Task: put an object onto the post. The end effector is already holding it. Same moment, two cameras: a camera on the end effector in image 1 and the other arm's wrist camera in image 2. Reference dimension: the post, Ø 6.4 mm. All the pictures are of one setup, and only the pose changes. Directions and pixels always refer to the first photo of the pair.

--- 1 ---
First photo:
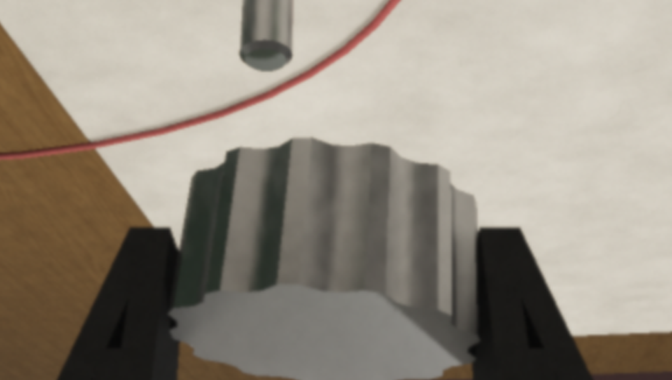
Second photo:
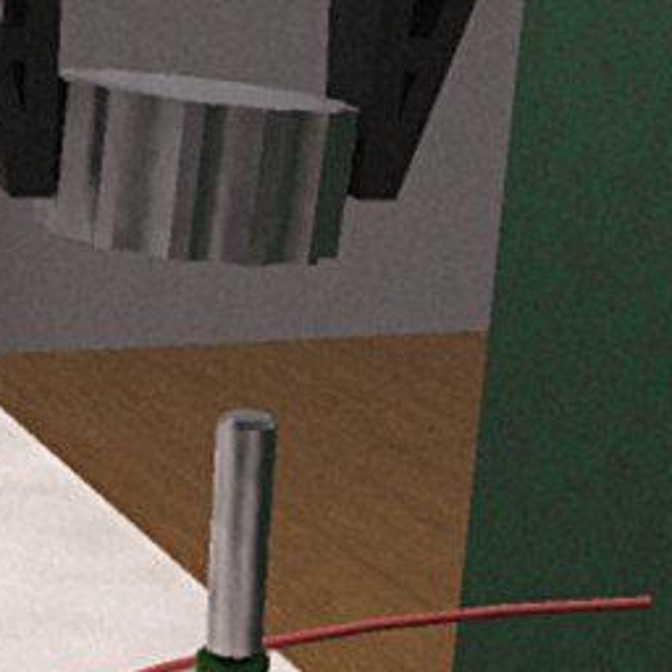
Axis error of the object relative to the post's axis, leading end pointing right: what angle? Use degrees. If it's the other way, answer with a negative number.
4.0

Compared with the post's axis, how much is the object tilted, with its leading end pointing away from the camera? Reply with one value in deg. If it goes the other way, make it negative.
0.6

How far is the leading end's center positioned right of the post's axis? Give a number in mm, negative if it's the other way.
7.8

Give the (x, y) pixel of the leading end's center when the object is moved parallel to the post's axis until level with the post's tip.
(330, 62)

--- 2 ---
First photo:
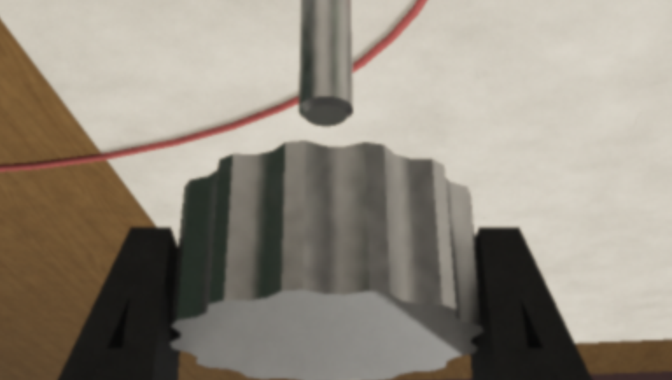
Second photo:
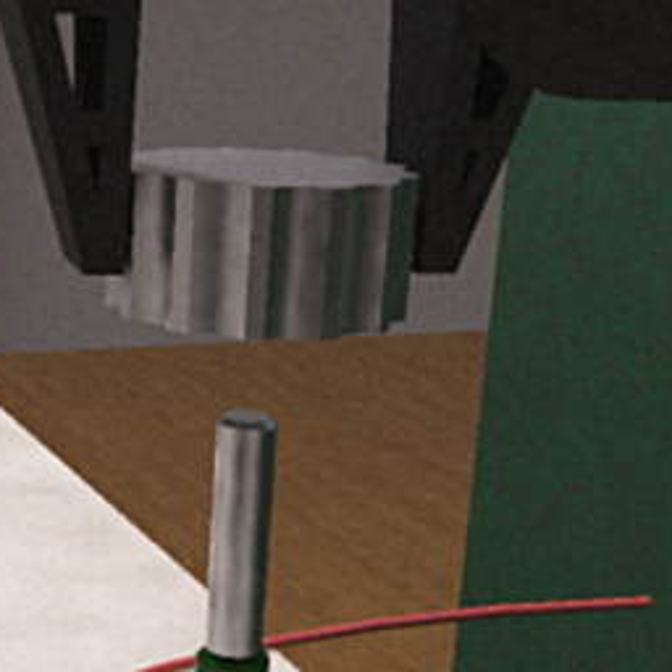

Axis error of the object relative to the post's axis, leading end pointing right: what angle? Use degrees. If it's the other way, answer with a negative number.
0.0

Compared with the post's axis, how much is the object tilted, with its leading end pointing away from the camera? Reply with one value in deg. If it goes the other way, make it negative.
0.0

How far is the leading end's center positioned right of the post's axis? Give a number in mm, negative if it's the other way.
0.0

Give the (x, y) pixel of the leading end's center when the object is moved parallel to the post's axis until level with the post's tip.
(325, 116)

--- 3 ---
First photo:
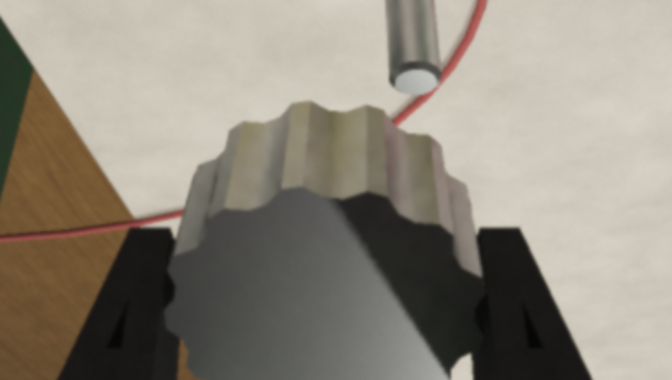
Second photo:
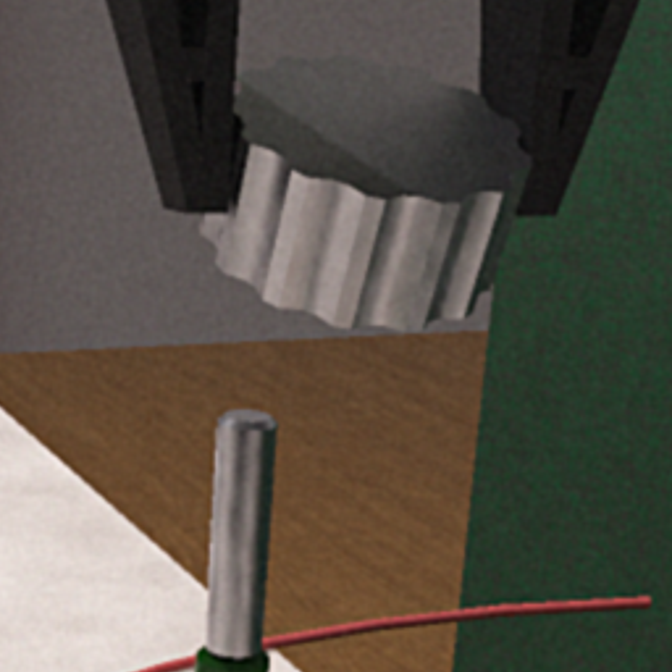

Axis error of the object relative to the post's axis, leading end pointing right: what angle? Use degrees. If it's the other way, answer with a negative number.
0.5

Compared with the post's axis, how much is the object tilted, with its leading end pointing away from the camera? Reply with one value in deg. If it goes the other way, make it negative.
21.8

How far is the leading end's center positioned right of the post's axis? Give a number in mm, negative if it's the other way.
-10.6

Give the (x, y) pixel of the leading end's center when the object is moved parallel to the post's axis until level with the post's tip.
(328, 95)

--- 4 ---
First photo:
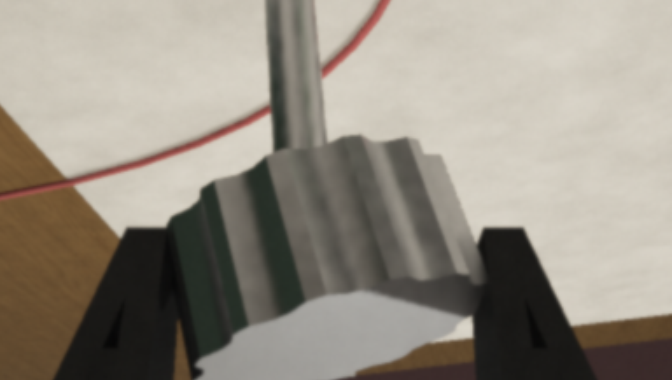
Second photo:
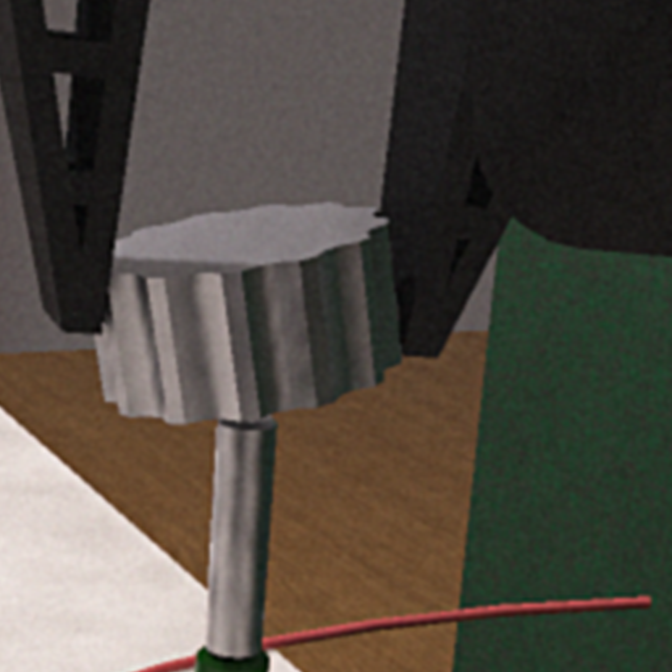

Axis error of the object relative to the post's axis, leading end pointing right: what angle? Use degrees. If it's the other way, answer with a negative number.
-11.0

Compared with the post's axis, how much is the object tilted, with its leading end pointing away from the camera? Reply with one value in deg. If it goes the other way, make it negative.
-0.9

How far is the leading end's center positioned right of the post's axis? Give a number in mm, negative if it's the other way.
0.3

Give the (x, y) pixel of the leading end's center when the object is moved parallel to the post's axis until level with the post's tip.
(304, 170)

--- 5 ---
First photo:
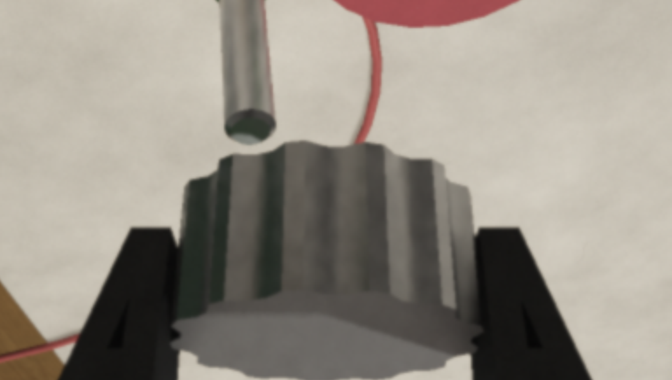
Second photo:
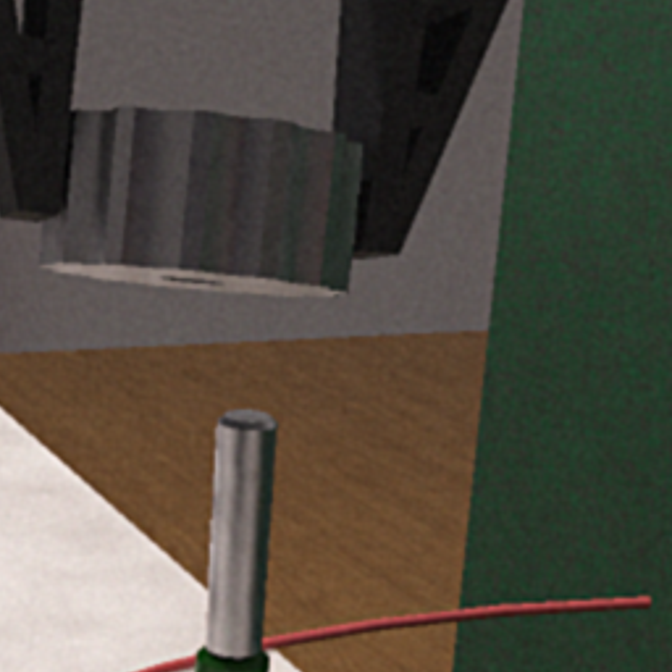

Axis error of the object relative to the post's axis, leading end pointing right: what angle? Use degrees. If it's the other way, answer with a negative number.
6.5

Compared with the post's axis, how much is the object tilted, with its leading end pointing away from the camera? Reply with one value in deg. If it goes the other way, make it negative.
-12.7

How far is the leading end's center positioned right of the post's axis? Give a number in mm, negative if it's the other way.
7.7

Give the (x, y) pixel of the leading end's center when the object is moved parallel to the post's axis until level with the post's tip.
(312, 109)

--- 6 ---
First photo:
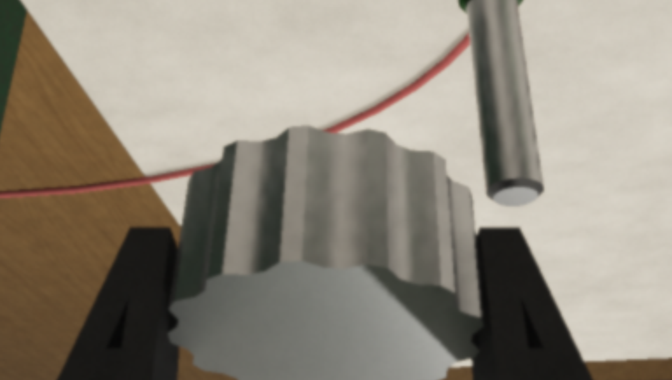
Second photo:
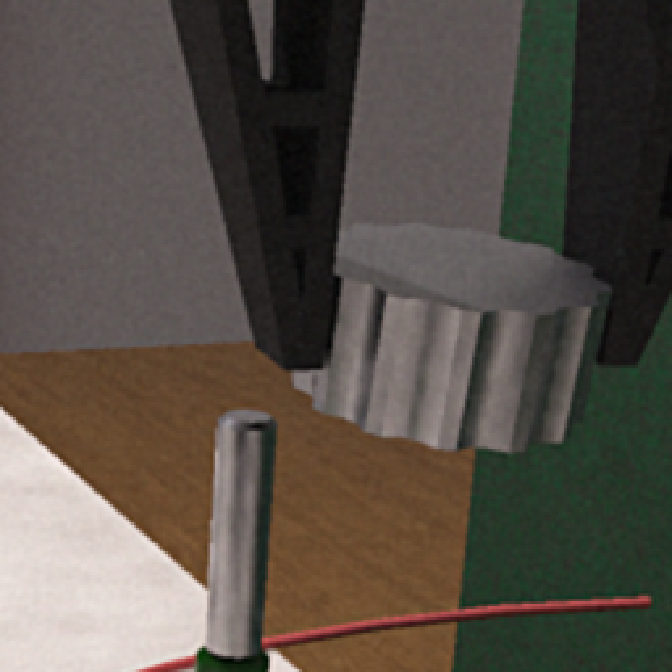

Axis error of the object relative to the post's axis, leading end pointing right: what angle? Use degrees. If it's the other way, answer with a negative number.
0.8

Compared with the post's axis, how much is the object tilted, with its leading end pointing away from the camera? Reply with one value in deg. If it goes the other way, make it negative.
7.2

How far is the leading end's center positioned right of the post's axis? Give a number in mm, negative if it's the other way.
-20.6

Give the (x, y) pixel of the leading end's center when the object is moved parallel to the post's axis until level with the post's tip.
(328, 194)
